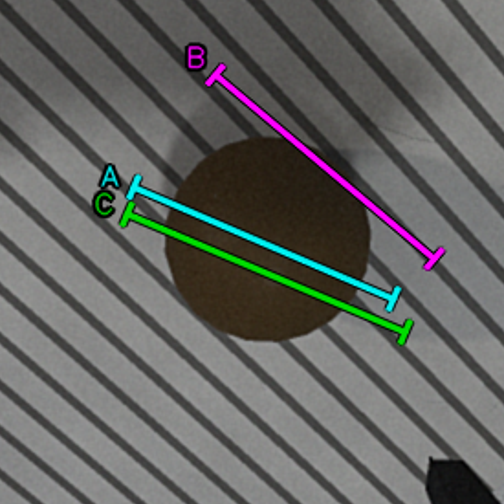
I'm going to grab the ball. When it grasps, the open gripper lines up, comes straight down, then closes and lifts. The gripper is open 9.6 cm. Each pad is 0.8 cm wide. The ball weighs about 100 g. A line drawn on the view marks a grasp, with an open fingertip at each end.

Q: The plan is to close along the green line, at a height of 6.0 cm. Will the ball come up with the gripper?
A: No
